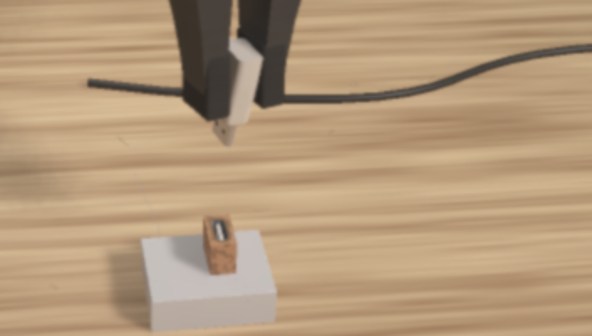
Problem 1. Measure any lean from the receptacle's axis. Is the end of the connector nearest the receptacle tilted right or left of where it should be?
left
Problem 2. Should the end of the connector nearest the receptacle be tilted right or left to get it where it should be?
right
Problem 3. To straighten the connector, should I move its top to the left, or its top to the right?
Top to the left
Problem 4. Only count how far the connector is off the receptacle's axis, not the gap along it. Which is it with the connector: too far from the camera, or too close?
Too far from the camera, 1.9 mm.
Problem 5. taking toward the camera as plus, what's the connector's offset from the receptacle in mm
-1.9 mm
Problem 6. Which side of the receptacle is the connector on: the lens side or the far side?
the far side
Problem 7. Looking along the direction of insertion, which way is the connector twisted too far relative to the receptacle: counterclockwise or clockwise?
counterclockwise
